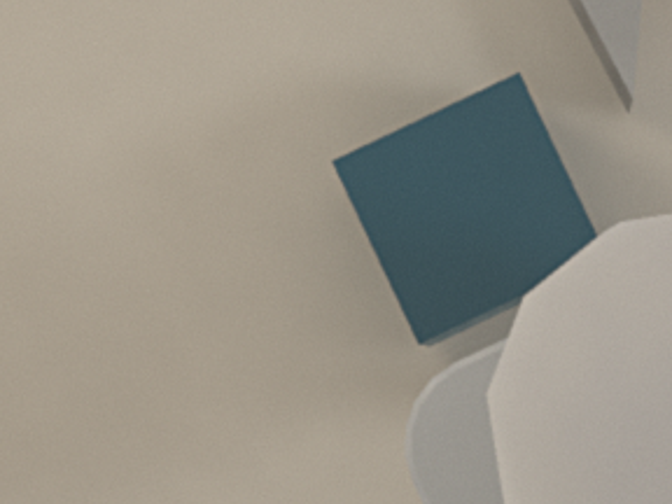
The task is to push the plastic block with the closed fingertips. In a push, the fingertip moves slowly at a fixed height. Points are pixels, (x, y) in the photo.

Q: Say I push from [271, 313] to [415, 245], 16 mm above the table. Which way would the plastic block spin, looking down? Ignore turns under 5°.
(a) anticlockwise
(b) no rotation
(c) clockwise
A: b

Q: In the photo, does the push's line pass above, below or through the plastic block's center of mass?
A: Through it

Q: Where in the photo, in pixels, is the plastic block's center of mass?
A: [472, 215]
